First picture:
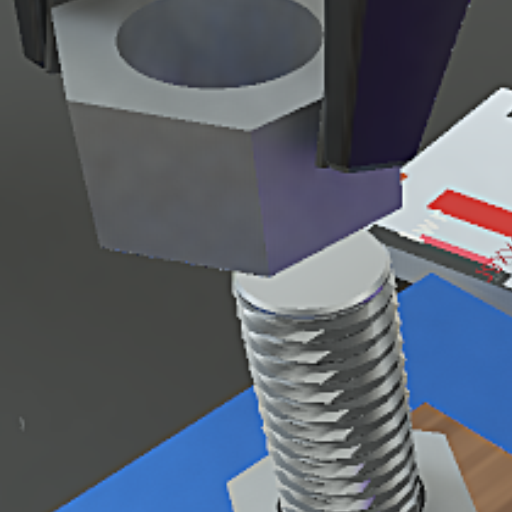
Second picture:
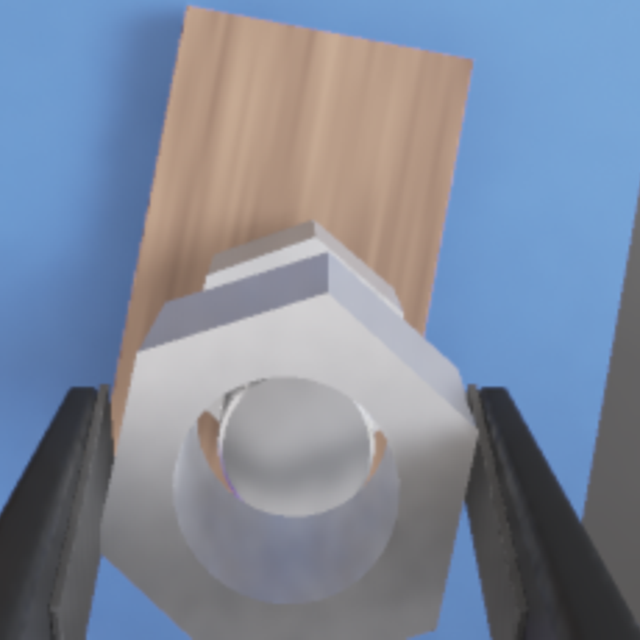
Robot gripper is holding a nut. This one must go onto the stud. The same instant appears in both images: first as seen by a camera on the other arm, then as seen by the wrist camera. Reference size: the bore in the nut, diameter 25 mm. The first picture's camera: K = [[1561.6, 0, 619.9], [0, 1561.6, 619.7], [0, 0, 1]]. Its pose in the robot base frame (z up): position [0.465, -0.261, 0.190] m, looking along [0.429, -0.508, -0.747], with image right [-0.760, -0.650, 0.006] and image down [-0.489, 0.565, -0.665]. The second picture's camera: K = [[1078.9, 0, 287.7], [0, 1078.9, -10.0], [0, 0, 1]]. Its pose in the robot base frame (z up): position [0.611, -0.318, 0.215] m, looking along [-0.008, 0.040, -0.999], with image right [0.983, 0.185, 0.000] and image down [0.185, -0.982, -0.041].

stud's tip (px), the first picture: [311, 263]
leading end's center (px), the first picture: [241, 181]
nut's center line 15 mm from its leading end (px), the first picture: [226, 76]
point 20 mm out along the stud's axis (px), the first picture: [290, 141]
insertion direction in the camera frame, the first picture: [-0.01, 0.67, 0.75]
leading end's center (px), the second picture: [292, 419]
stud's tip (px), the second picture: [296, 447]
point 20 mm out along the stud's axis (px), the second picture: [297, 507]
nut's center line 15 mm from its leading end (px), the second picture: [287, 469]
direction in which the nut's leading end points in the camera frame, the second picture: [0.04, 0.01, 1.00]
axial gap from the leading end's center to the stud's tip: 20.1 mm
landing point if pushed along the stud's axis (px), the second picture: [292, 370]
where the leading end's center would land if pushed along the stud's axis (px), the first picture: [266, 305]
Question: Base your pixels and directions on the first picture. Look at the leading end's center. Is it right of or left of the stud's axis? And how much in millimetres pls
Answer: left, 7.4 mm
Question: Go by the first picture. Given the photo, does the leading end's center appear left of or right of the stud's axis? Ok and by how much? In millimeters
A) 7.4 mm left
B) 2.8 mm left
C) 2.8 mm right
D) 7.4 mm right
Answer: A
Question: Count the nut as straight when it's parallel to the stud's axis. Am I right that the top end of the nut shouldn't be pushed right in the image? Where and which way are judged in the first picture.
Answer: Yes
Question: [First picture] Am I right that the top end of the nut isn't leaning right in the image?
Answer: No
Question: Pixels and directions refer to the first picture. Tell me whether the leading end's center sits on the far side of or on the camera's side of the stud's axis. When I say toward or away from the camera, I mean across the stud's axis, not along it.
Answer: camera's side
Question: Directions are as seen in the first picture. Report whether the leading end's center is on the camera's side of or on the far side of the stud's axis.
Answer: camera's side
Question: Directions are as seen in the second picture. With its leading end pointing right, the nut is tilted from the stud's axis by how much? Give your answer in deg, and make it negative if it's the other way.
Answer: 2
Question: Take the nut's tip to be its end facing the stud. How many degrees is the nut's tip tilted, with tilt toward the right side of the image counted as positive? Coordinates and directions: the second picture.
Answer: 2°
